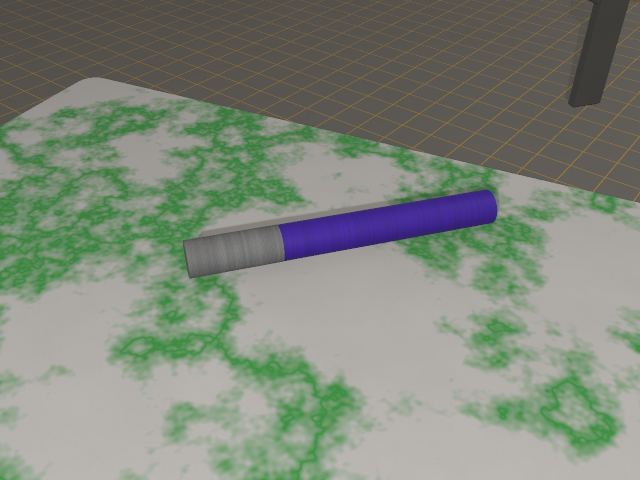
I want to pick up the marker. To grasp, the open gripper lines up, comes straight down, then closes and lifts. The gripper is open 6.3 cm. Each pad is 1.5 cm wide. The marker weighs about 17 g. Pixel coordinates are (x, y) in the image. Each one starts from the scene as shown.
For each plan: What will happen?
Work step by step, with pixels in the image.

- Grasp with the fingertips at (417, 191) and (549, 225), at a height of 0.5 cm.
Way in: clear.
The fingers overlap it by 1.1 cm from their tips.
They only catch its edge, so the first finger pushes it aside.
Answer: A finger catches its edge, and pushes it aside.

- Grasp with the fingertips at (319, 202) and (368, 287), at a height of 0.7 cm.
Way in: clear.
The fingers overlap it by 0.9 cm from their tips.
Width at the pads: 1.5 cm
Once gripped, the pads press on it head-on.
Weight: about 17 g
Center of mass: (345, 231), 0.3 cm horizontally from the middle of where it's gripped
The pads can hold that.
Answer: It's held firmly, and lifts cleanly.

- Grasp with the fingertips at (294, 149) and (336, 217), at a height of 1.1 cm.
Way in: a finger hits the marker at (325, 217).
Answer: A finger hits the marker on the way in.
